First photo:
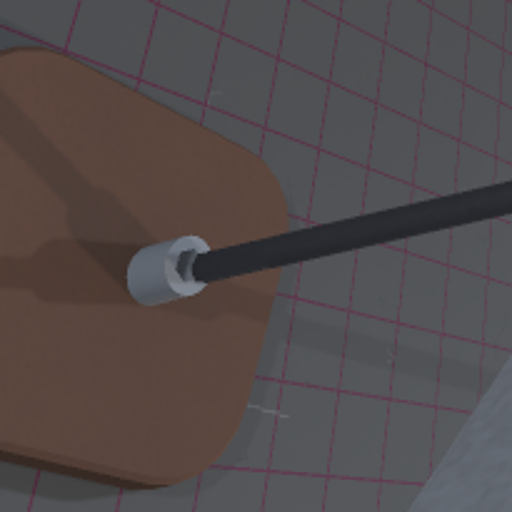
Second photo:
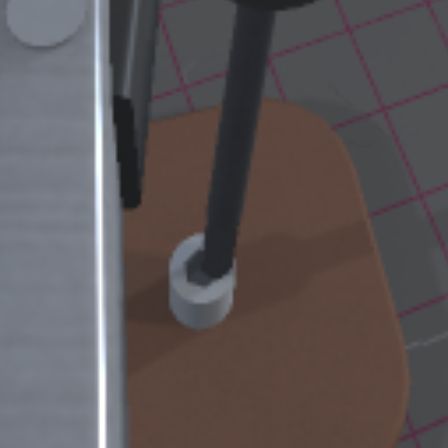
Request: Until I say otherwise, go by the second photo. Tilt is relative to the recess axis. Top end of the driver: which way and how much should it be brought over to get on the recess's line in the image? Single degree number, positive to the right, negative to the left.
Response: -4°
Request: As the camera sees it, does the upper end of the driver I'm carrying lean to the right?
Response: Yes
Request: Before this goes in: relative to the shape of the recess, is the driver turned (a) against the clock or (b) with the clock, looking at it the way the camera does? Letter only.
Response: b
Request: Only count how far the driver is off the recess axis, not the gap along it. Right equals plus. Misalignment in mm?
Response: 1 mm
